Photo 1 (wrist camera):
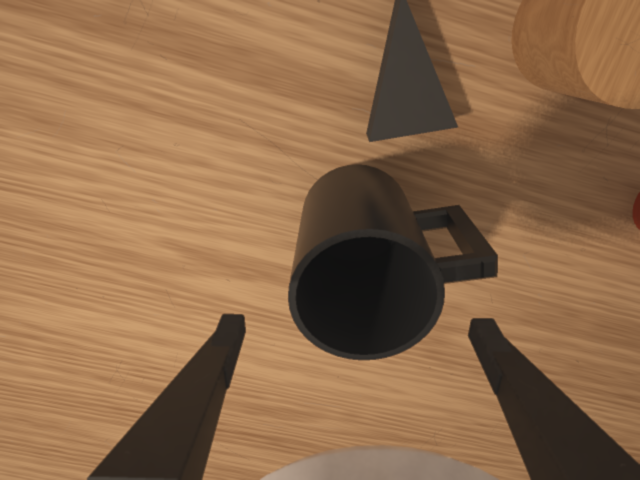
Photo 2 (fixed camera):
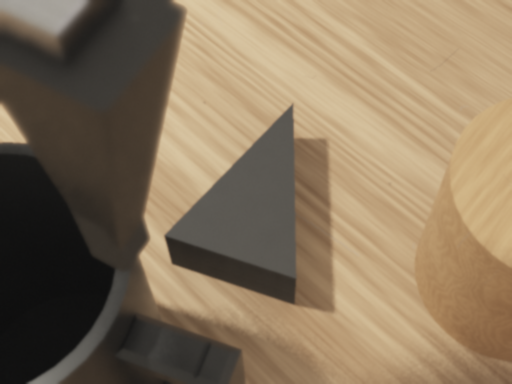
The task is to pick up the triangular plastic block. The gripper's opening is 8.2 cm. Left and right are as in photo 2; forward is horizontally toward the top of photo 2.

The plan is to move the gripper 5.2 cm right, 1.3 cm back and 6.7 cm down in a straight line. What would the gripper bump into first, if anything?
The mug
